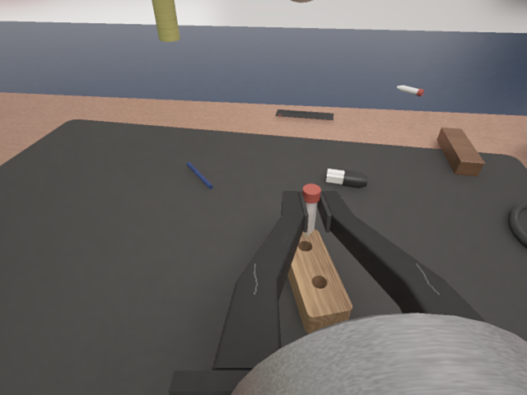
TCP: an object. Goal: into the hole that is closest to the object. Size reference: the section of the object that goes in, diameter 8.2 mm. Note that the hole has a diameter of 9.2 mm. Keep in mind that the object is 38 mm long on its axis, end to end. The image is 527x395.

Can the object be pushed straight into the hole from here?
Yes. It's lined up and straight, so slide it straight in.
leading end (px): (306,236)
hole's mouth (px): (305,245)
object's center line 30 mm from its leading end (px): (310,200)
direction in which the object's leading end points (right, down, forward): [0.00, 0.77, 0.64]
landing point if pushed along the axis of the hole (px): (305,245)
